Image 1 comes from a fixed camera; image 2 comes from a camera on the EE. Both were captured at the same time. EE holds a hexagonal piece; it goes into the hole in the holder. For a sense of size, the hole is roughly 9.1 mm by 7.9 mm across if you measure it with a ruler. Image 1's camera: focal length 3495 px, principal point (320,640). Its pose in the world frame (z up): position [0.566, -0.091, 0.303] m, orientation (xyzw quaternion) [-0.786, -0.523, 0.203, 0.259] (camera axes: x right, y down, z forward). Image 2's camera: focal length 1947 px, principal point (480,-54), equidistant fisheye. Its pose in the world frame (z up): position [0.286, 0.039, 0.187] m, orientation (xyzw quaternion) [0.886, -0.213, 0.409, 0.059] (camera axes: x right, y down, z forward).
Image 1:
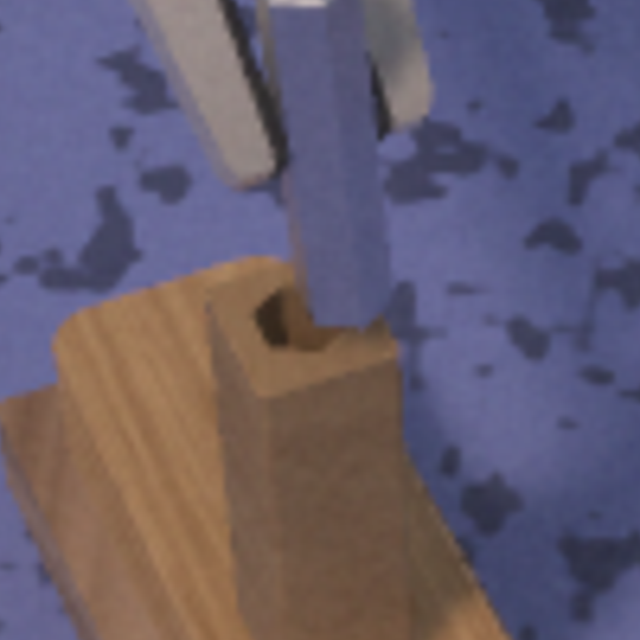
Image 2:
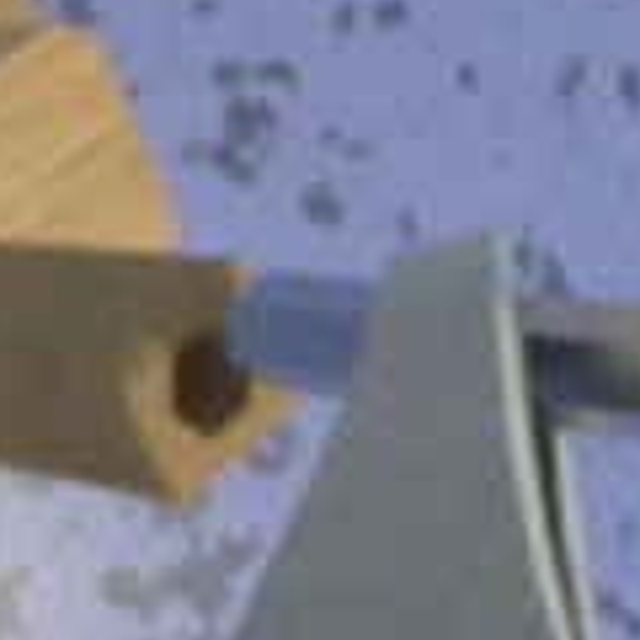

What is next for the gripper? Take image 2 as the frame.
Swing the hexagonal piece's tail end 4.4 degrees towards the camera, pivoting on its leading end. Shift the hexagonal piece 4 mm down in the image. Then slide it straight in.
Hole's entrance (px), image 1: (301,317)
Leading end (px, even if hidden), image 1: (345,296)
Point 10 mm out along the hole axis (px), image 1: (295,238)
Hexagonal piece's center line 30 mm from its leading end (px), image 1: (315,58)
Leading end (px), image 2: (260,327)
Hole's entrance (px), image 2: (210,381)
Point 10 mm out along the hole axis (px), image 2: (302,394)
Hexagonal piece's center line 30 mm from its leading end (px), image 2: (599,368)
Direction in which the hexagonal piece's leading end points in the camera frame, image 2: [-0.79, 0.03, 0.61]
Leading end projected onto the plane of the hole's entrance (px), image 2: (221,323)
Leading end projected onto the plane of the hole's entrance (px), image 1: (347,330)
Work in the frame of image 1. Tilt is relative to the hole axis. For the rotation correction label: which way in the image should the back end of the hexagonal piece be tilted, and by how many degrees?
Right, 2.5°
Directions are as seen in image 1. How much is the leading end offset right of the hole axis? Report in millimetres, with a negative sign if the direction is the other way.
4
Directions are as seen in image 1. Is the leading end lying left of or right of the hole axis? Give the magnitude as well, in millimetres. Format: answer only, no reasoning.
Right, 4 mm
